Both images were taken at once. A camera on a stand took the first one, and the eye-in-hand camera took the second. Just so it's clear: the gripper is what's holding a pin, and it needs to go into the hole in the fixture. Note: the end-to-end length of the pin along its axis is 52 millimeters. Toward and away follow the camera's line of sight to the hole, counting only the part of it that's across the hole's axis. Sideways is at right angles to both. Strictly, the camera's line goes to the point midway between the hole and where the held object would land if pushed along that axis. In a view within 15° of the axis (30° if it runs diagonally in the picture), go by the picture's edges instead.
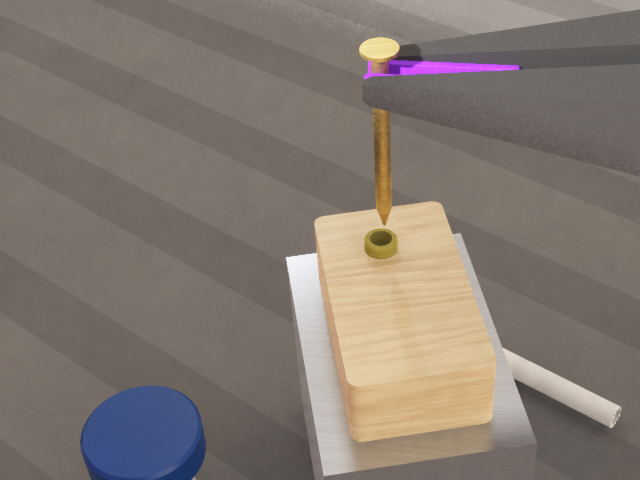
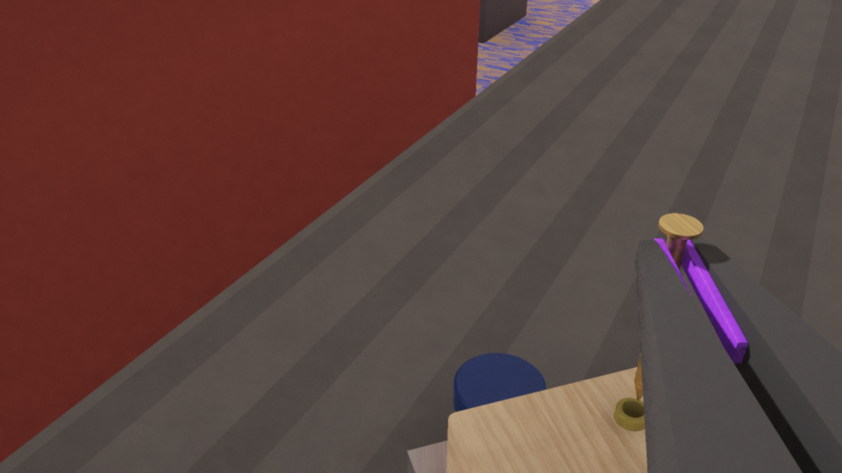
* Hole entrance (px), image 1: x=380, y=238
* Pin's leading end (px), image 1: x=384, y=224
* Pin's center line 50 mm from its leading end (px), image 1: x=379, y=56
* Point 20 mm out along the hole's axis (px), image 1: x=378, y=177
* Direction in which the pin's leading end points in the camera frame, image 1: [0.06, 0.75, 0.66]
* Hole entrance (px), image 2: x=633, y=409
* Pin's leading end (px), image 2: x=638, y=399
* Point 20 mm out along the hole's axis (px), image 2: x=647, y=350
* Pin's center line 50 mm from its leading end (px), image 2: x=679, y=232
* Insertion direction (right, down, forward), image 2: [-0.01, 0.83, 0.55]
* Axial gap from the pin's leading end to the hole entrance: 4.4 mm
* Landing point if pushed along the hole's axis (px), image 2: x=635, y=412
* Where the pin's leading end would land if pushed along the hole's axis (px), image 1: x=384, y=237
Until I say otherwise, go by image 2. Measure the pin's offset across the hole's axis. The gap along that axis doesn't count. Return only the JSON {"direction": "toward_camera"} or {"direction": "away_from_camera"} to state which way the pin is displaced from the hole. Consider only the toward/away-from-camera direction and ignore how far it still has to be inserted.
{"direction": "toward_camera"}
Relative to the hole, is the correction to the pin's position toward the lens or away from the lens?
Away from the lens
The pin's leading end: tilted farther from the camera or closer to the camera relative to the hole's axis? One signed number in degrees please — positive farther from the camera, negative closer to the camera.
0
